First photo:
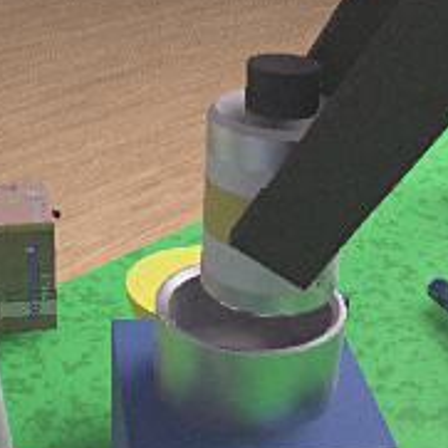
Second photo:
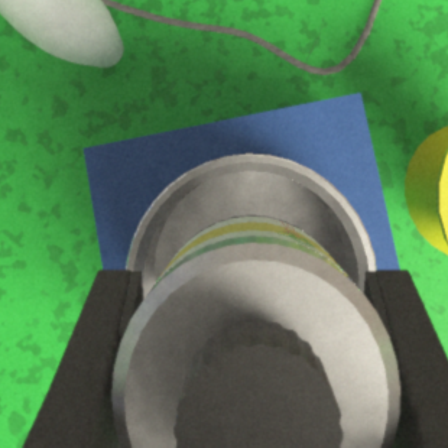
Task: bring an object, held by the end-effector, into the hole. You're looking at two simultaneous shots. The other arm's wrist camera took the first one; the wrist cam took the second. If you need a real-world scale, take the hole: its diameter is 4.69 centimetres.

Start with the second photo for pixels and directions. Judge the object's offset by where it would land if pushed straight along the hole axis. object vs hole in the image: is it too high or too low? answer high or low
low

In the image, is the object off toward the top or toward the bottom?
Bottom
